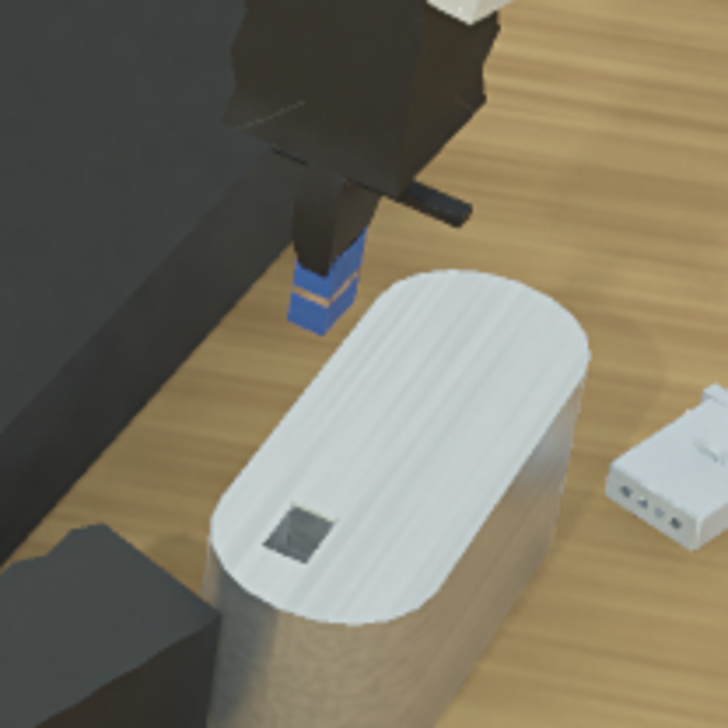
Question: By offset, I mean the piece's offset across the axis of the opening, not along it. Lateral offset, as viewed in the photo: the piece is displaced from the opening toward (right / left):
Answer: Left

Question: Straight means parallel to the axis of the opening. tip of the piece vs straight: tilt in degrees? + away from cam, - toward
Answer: +2°

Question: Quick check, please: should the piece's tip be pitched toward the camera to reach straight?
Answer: Yes

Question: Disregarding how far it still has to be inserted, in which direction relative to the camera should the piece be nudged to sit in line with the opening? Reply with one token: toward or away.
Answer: away

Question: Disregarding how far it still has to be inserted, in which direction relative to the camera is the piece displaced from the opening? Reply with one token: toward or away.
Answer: toward
